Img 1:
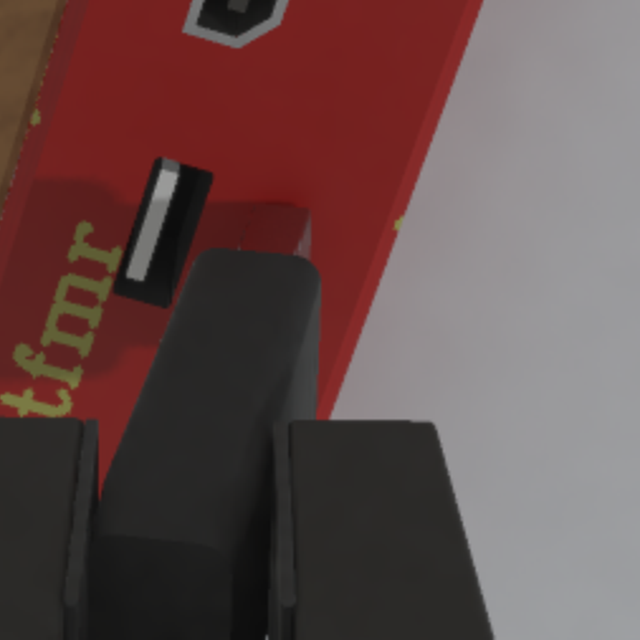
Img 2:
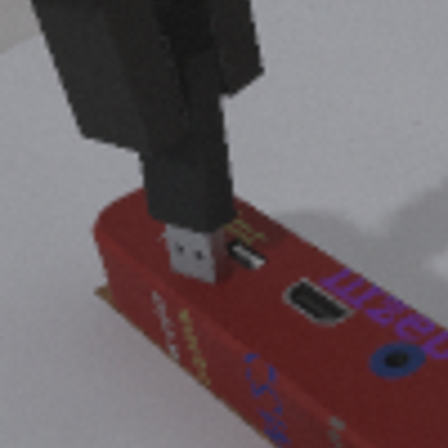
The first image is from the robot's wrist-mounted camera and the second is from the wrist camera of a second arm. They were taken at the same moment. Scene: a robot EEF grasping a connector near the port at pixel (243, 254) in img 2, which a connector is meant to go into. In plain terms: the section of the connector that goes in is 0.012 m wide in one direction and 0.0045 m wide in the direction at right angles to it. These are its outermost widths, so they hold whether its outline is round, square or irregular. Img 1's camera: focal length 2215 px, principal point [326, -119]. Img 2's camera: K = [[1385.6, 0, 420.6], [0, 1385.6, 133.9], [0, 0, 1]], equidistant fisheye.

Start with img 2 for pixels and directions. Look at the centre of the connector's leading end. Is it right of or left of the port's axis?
left

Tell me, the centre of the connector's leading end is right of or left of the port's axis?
left

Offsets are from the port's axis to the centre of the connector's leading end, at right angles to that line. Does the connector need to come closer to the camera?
No.

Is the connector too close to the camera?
Yes.

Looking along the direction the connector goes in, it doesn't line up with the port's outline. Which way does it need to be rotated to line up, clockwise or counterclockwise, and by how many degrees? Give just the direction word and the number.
clockwise 16

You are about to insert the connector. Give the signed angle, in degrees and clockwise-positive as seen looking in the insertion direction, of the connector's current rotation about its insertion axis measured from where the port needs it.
-16°

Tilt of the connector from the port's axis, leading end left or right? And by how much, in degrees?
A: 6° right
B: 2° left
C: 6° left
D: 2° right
C

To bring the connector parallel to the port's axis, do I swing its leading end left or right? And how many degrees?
6° right

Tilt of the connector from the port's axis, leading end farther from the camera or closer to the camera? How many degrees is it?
6° closer

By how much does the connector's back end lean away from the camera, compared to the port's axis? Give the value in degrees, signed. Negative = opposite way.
+6
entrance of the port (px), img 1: [162, 233]
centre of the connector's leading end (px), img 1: [281, 274]
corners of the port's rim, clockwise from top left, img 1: [155, 155], [215, 173], [169, 310], [110, 293]
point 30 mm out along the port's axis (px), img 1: [134, 444]
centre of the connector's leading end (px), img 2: [201, 273]
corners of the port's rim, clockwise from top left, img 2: [217, 247], [236, 237], [270, 260], [250, 271]
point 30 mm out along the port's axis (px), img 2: [210, 122]
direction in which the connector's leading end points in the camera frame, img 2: [0.07, 0.92, 0.38]
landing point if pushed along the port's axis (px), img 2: [202, 275]
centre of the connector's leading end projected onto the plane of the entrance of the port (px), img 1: [281, 271]

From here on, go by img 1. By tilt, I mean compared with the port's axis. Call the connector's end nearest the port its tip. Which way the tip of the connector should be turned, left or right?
It should be turned to the left.

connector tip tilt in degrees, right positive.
8
